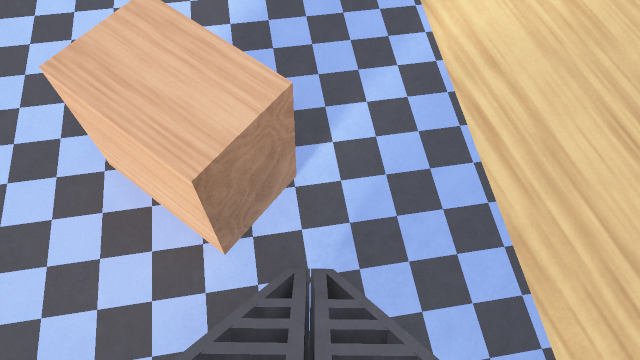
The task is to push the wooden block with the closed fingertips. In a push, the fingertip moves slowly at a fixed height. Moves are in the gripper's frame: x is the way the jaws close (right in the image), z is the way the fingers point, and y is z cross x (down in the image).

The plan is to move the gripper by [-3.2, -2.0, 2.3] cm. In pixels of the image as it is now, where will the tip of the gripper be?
[183, 164]

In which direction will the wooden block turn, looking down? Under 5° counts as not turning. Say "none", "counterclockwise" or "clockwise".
clockwise
